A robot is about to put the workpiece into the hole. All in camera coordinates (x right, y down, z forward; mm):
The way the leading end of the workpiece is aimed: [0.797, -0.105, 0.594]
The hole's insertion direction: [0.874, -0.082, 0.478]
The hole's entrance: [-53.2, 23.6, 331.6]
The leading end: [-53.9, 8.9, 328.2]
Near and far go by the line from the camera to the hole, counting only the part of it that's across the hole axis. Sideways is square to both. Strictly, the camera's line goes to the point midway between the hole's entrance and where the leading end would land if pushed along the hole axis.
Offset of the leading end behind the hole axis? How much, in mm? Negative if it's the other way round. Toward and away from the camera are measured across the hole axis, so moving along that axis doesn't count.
-3.8

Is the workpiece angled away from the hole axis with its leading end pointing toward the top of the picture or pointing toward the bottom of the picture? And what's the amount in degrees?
up, 2 degrees

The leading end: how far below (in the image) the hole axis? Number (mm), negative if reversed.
-14.6

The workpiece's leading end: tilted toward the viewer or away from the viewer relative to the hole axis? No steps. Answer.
away
